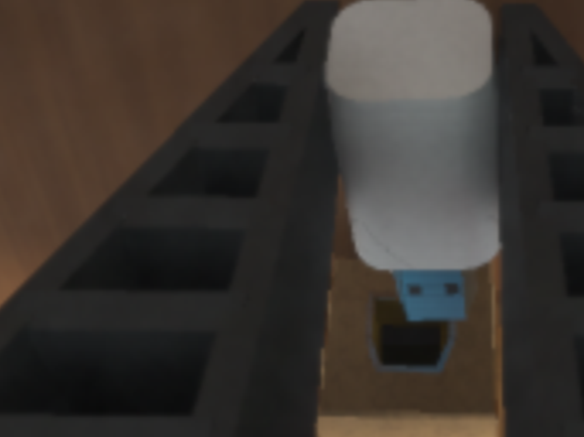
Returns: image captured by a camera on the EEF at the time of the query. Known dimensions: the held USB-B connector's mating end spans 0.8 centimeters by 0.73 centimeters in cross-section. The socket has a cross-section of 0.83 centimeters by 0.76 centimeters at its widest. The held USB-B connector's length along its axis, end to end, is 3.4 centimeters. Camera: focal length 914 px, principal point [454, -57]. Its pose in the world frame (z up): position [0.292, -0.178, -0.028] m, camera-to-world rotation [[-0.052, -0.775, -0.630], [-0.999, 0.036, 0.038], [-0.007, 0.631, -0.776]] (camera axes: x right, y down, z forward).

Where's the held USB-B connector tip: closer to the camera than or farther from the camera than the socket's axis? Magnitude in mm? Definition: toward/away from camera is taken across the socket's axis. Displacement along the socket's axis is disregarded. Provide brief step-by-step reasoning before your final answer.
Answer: Leading end at [437, 286], socket at [410, 331]
Gap along the axis ≈ 9.2 mm
Pushed straight in, it lands at [437, 332]
Its miss has a component of 2.3 px closer to the camera
Scale that way ≈ 8.93 px/mm
Offset = 2.3 / 8.93 = 0.3 mm
Final answer: closer, 0.3 mm

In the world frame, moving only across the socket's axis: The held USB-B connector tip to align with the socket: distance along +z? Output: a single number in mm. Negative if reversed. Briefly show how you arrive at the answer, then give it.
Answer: Move right ≈ -2.9 mm, along [-0.06, -1.00, -0.05]
Move farther from the camera ≈ 0.3 mm, along [0.00, 0.05, -1.00]
z: -2.9 × -0.05 + 0.3 × -1.0 = -0.2 mm
Final answer: -0.2

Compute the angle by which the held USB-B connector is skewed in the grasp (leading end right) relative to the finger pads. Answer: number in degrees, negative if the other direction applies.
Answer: 4

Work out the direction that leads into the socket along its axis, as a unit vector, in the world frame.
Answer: [-1.00, 0.06, 0.00]

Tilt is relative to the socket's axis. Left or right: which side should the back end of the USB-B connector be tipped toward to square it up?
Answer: Right

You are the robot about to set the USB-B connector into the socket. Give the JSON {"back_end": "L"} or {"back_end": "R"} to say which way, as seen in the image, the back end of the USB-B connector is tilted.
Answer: {"back_end": "L"}

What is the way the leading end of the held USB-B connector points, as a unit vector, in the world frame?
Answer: [-1.00, 0.00, 0.01]

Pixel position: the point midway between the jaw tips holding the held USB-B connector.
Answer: [421, 46]

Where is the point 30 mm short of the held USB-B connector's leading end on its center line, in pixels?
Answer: [414, 84]

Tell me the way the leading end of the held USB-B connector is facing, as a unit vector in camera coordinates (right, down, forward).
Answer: [0.05, 0.78, 0.62]

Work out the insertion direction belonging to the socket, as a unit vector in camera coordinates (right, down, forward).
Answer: [-0.01, 0.78, 0.63]

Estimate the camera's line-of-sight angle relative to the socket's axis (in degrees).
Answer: 28°

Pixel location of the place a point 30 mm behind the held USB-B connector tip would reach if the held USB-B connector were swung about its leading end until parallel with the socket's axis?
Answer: [438, 86]

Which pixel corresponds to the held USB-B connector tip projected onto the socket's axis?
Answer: [408, 285]

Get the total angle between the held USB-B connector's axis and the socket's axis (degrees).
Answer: 4°
